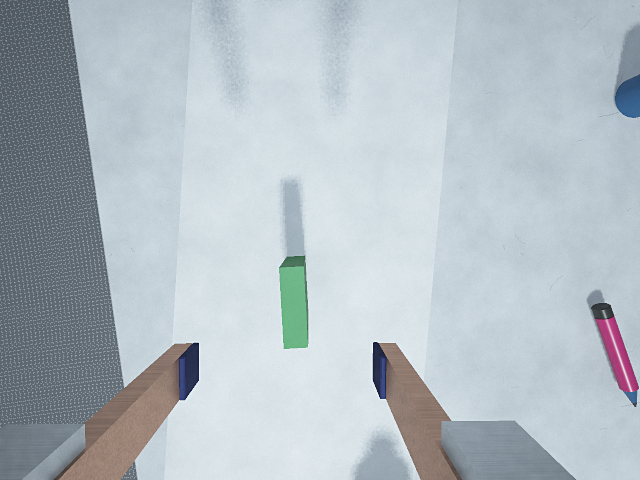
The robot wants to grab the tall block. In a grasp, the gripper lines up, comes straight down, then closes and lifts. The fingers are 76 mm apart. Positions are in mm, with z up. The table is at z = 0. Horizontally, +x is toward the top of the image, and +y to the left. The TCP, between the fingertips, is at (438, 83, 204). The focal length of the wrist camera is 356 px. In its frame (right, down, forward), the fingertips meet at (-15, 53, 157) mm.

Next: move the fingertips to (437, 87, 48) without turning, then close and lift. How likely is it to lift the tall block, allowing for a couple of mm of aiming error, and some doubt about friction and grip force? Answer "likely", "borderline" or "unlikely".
likely
